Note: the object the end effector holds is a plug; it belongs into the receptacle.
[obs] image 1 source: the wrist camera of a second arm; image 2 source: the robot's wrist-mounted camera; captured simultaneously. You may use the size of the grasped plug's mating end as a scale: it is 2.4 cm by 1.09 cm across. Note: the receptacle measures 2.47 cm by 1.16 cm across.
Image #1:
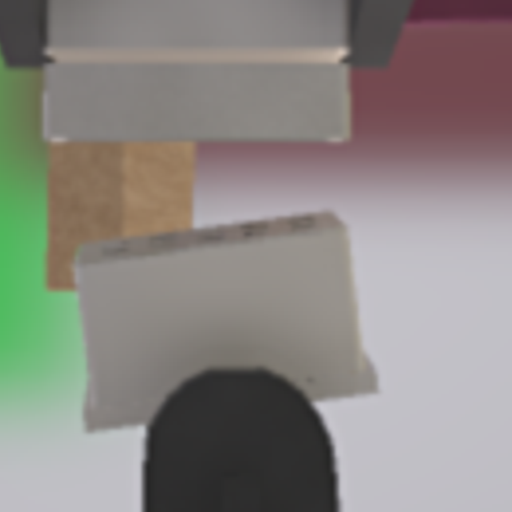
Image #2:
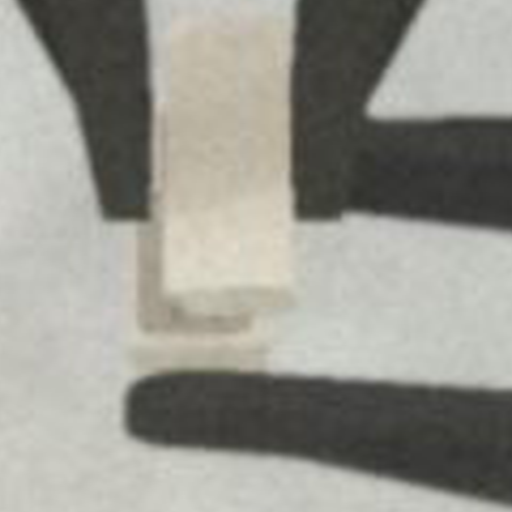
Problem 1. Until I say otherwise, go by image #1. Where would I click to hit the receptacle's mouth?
[196, 140]
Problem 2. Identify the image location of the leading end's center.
[208, 235]
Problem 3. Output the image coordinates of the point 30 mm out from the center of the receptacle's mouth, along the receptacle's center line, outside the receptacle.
[196, 468]
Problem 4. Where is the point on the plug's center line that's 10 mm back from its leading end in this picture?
[222, 345]
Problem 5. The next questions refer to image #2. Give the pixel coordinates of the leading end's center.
[243, 195]
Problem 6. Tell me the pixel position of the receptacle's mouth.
[193, 221]
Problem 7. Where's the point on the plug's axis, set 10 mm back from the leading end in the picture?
[232, 163]
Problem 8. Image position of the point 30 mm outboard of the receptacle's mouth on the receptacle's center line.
[184, 82]
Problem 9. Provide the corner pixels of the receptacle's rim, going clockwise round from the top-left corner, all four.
[137, 116], [246, 113], [254, 333], [138, 336]
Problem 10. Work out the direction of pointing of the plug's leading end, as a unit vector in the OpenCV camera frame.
[0.14, 0.30, 0.94]
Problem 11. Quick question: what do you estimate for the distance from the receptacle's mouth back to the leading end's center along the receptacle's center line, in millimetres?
9 mm
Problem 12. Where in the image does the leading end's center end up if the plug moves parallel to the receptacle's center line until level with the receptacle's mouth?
[243, 229]
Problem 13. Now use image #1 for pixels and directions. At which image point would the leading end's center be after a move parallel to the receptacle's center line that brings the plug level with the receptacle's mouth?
[208, 139]
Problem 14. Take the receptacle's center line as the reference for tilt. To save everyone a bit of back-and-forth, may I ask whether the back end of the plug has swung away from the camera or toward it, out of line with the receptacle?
Away
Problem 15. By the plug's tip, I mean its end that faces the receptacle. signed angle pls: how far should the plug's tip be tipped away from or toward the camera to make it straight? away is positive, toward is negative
+6.2°
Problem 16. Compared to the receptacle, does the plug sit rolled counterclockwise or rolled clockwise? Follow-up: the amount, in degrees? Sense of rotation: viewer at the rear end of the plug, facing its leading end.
clockwise, 1.3 deg
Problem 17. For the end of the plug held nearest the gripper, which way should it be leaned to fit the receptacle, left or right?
left
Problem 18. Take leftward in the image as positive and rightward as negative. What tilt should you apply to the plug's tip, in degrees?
-7.3°
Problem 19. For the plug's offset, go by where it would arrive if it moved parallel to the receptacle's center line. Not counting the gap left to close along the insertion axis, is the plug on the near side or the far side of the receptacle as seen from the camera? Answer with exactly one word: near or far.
near
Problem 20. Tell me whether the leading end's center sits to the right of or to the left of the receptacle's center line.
right
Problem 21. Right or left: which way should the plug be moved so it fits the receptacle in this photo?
left
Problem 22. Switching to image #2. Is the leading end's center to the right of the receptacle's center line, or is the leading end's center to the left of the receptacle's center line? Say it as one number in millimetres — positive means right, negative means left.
5
